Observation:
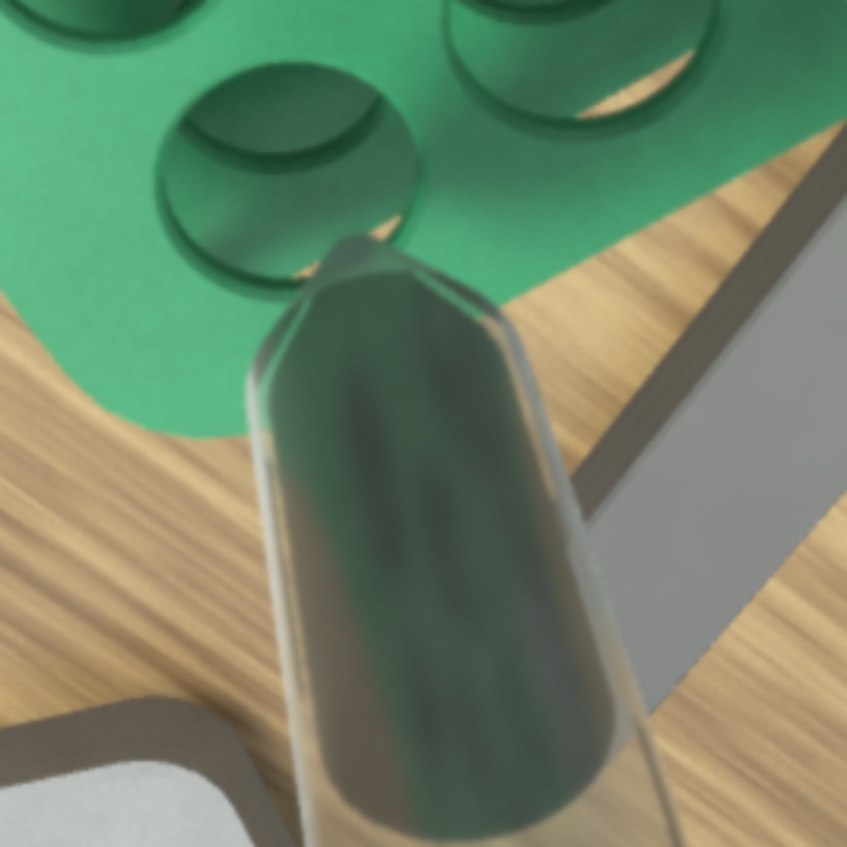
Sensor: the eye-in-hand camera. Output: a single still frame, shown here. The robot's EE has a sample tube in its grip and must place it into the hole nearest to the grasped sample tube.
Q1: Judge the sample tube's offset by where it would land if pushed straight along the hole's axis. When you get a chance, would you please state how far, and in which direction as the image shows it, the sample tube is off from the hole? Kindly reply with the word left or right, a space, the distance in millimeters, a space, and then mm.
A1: right 4.4 mm
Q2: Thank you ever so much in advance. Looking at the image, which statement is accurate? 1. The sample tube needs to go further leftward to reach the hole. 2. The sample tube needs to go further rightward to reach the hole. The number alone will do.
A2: 1
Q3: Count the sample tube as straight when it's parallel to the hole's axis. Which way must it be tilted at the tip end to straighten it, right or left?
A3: right
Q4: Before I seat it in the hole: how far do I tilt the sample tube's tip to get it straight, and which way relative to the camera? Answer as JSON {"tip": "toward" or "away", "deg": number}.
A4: {"tip": "away", "deg": 2.3}
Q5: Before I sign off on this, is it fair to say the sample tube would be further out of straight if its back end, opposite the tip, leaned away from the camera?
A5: Yes
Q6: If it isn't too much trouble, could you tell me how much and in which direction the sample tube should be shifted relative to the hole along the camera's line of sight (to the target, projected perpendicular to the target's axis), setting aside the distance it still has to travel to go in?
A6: 2.9 mm toward the camera
